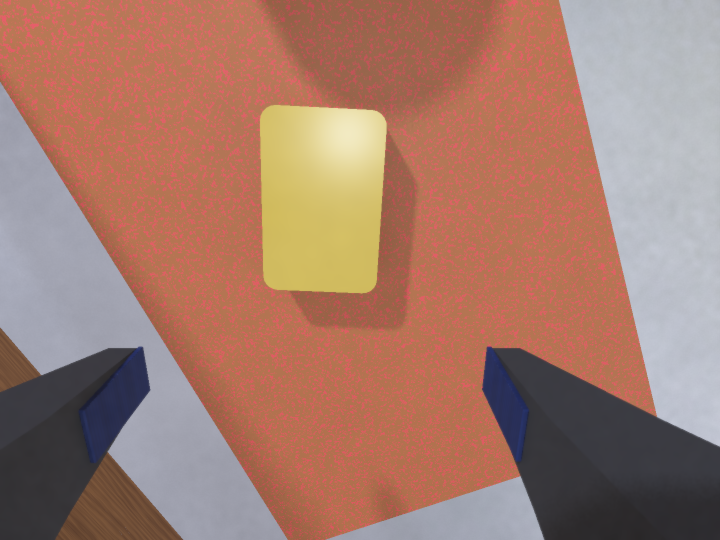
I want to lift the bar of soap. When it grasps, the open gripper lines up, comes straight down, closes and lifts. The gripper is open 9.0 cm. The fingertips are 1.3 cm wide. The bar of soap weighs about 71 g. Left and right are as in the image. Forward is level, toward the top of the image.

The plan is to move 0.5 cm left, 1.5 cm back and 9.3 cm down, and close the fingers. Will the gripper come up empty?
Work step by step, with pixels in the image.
Open fingertips: (228, 292) and (418, 292)
Their height above the table: 1.2 cm
Way in: clear.
The fingers overlap it by 1.1 cm from their tips.
They meet a corner or a slope.
That's too steep for friction to hold.
Answer: Yes.

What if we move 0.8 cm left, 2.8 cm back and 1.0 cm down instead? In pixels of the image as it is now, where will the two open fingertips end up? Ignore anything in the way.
(150, 430) and (441, 429)

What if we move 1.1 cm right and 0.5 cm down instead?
(194, 359) and (518, 359)
